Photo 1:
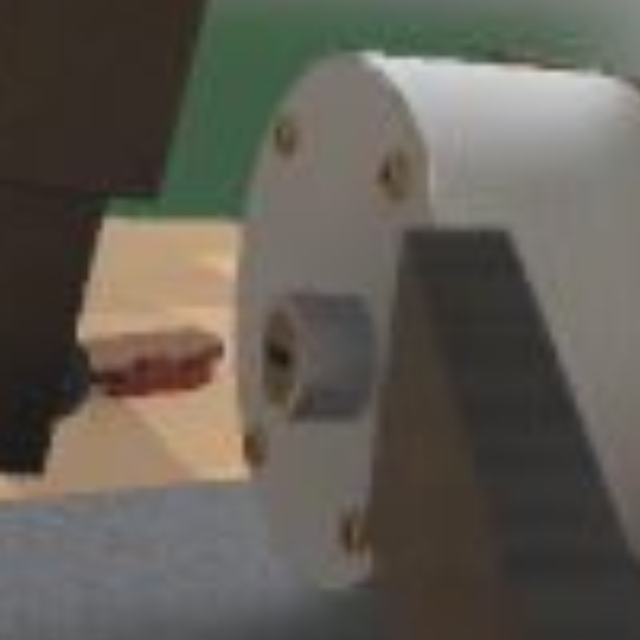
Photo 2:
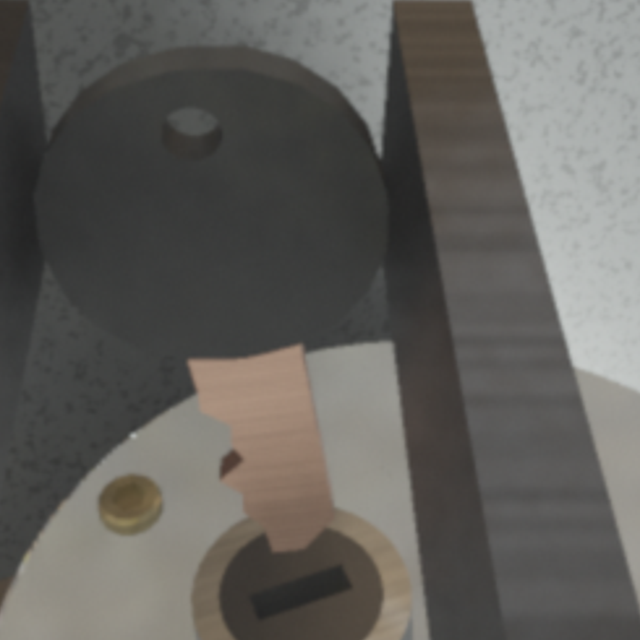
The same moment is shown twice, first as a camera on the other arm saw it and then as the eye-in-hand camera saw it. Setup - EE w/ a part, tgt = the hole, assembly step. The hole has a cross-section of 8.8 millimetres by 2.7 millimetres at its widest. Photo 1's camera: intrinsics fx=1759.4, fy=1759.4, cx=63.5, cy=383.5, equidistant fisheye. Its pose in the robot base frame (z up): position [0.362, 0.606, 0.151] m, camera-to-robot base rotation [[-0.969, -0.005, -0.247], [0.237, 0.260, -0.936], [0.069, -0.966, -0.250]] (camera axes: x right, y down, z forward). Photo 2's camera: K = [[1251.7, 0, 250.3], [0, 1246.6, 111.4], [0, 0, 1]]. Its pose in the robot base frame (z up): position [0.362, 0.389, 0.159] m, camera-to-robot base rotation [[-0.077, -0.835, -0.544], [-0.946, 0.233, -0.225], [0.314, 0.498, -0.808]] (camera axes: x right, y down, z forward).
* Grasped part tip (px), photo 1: [221, 347]
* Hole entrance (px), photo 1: [279, 356]
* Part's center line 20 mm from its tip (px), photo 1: [91, 361]
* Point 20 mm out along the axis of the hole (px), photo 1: [150, 355]
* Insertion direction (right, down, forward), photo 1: [0.97, 0.01, 0.25]
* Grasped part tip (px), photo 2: [288, 539]
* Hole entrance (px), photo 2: [300, 592]
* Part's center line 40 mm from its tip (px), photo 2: [192, 121]
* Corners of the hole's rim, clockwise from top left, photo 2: [248, 595], [341, 564], [353, 588], [258, 621]
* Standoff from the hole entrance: 10 mm
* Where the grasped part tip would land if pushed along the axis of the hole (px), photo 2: [295, 611]
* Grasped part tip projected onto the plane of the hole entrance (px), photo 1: [283, 348]

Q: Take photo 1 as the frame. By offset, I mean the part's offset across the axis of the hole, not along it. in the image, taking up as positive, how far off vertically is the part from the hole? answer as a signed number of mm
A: +1 mm

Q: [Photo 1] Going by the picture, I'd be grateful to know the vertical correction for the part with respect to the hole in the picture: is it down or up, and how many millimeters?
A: Down, 1 mm

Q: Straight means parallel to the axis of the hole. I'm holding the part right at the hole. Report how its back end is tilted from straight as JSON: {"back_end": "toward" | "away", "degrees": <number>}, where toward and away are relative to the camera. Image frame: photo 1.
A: {"back_end": "toward", "degrees": 2.6}

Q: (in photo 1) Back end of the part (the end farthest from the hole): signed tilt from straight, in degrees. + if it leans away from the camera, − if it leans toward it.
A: -2.6°

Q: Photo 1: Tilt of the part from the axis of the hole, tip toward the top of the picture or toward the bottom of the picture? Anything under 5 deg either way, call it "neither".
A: Up

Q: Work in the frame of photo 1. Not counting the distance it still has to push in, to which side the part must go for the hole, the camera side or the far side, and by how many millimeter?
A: To the far side, 1 mm.

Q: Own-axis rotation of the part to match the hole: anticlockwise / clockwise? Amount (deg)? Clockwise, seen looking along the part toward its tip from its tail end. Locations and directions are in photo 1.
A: Anticlockwise, 18.5 deg

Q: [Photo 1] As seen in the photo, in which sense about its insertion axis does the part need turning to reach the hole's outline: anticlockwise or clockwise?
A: anticlockwise
